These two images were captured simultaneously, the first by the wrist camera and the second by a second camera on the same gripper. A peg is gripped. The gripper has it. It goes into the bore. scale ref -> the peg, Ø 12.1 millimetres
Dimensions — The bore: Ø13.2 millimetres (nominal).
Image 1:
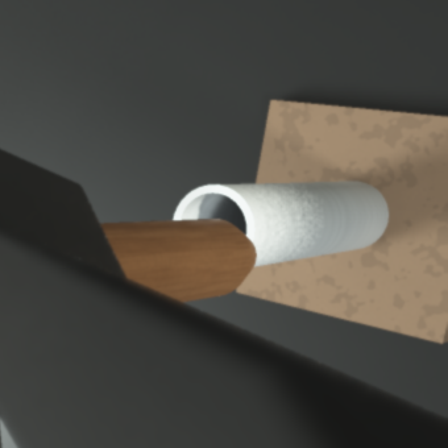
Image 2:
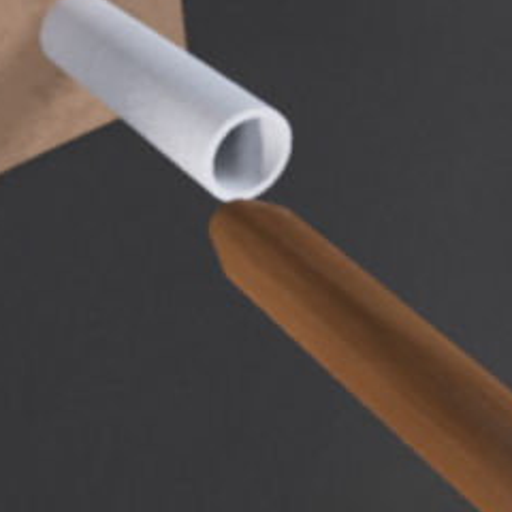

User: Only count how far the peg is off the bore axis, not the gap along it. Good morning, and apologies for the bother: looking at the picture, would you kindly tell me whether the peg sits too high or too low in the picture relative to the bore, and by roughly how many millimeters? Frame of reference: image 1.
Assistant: Too low, by 4.9 mm
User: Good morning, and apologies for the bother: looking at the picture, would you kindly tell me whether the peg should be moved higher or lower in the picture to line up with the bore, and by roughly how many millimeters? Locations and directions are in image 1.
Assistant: Higher, by 4.9 mm
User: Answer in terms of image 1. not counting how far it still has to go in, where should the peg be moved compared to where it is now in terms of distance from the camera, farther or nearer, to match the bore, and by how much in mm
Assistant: farther, 10.9 mm
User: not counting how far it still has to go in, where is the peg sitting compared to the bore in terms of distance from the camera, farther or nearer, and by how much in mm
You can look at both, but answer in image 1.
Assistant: nearer, 10.9 mm
